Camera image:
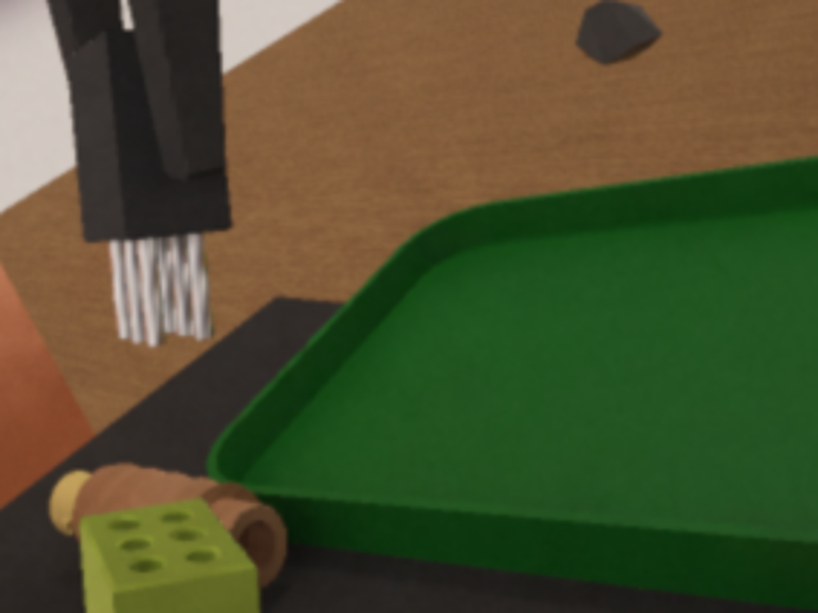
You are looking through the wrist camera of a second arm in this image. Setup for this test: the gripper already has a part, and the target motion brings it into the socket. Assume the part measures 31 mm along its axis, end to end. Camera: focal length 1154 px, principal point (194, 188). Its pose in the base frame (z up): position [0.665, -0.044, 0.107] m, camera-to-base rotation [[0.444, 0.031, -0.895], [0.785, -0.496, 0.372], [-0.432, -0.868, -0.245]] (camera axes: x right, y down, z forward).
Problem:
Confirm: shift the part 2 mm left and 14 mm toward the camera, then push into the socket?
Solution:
Not yet. Swing the part's back end 6° toward the camera, pivoting on its leading end. Roll it 6° clockwise, as seen from its back end. Then make that move, and slide it straight in.
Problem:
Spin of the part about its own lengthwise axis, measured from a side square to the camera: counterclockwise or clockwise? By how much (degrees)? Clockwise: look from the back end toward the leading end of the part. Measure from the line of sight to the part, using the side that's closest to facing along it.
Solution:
18° counterclockwise
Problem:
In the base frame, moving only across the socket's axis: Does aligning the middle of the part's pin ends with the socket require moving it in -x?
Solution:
no
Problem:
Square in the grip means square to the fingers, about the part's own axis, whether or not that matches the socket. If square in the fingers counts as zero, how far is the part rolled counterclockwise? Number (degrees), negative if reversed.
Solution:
-3
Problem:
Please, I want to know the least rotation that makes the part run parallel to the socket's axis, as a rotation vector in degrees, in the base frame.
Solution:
[1, 6, -3]
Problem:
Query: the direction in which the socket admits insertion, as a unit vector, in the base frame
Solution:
[-0.02, -0.41, -0.91]
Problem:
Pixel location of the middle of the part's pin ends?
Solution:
(164, 337)
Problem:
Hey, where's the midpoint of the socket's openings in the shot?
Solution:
(161, 538)
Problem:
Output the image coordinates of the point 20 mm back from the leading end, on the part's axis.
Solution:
(145, 147)
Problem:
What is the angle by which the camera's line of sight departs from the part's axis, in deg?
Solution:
84
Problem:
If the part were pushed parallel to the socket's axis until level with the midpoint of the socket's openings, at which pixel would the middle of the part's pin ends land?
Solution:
(175, 486)
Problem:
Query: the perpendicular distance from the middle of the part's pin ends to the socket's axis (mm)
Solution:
14
